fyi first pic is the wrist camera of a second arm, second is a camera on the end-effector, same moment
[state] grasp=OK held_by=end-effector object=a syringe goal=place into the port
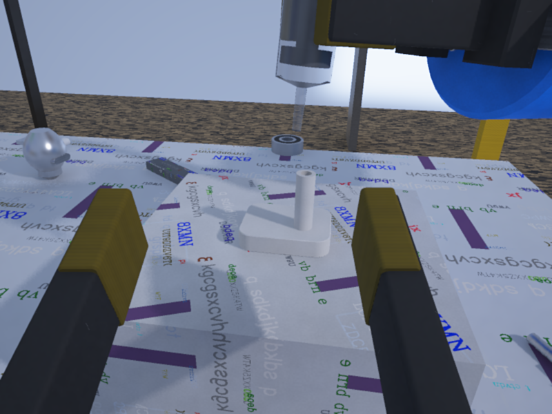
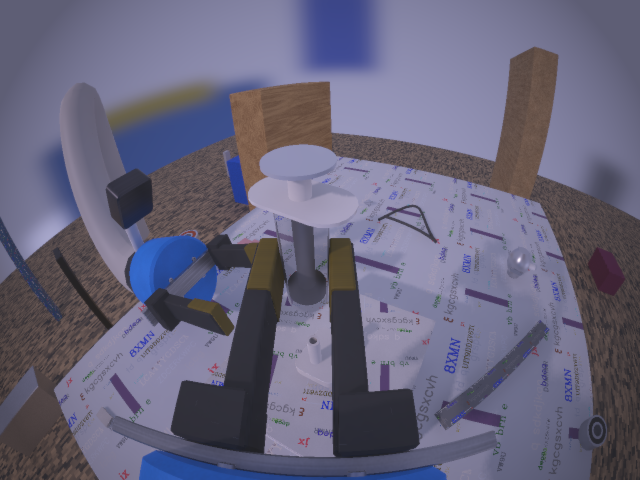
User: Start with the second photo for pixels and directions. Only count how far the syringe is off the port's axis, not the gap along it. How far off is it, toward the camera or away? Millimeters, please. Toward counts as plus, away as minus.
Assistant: -6.0 mm

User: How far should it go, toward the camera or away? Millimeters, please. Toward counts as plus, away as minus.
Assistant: +6.0 mm

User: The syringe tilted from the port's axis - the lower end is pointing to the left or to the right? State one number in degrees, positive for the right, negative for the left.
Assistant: -1.2

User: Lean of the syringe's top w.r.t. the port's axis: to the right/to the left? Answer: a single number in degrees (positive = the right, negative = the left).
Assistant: 1.2

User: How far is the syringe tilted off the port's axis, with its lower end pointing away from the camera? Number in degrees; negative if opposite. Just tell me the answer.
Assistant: 6.3
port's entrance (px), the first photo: (306, 173)
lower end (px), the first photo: (296, 130)
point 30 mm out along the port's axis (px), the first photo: (310, 104)
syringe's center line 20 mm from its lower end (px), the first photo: (302, 79)
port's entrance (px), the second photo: (313, 340)
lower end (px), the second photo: (310, 314)
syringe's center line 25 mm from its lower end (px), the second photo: (307, 290)
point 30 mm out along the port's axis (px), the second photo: (309, 312)
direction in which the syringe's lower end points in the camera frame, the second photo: [0.01, 0.71, 0.70]
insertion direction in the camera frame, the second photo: [0.04, 0.78, 0.62]
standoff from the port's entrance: 19.8 mm
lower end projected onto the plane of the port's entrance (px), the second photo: (312, 332)
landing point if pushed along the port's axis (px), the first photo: (294, 175)

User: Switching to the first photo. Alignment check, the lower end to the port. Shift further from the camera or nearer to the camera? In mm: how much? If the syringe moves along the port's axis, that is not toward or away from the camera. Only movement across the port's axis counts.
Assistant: 3.1 mm further

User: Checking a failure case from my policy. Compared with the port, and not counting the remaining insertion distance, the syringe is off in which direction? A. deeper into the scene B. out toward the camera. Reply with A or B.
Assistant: B
